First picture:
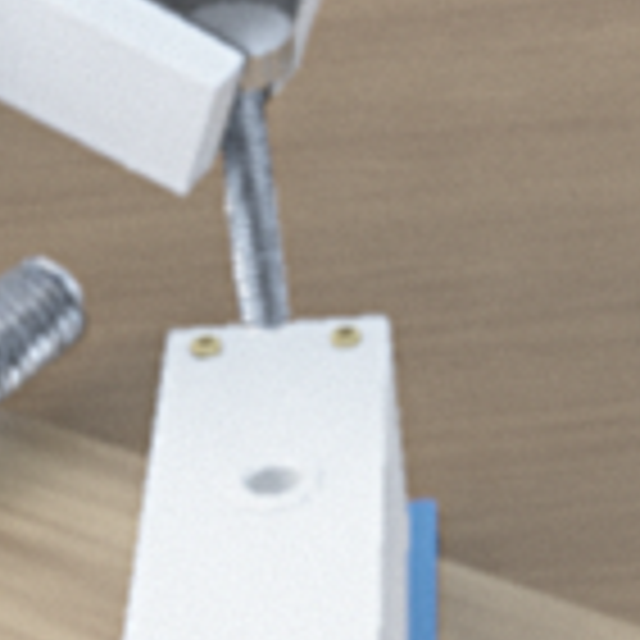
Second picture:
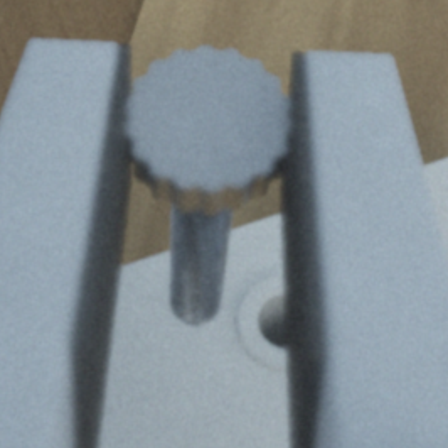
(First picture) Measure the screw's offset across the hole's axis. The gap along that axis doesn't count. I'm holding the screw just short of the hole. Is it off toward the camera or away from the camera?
It's off away from the camera.
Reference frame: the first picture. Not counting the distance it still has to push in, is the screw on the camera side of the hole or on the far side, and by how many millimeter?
On the far side, 12 mm.
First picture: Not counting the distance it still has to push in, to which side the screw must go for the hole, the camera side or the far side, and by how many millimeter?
To the camera side, 12 mm.
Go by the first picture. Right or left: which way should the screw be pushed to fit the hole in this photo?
It should be pushed to the left.
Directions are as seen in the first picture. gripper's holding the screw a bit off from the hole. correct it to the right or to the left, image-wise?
to the left
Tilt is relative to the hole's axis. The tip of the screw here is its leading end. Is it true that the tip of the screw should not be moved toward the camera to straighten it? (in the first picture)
No
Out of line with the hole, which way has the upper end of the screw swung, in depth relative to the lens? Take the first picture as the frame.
Toward the lens
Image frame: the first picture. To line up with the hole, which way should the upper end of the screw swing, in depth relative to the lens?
Away from the lens
